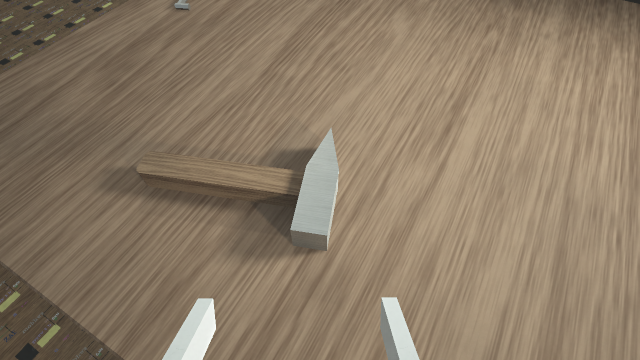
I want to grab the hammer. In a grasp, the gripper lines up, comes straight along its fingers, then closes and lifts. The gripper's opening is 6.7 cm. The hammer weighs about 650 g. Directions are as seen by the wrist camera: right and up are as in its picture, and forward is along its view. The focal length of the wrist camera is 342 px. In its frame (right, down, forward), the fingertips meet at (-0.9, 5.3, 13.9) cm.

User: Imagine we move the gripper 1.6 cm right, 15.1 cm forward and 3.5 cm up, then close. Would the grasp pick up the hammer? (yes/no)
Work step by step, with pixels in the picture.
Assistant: Open fingertips: (289, 201) and (368, 201)
Their height above the table: 2.2 cm
Way in: clear.
The fingers overlap it by 1.9 cm from their tips.
Width at the pads: 2.9 cm
Once gripped, the pads press on it head-on.
Weight: about 650 g
Center of mass: (310, 192)
The pads can hold that.
Answer: yes

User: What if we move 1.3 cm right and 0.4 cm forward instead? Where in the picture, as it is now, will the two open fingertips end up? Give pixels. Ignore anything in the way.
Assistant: (249, 307) and (408, 306)
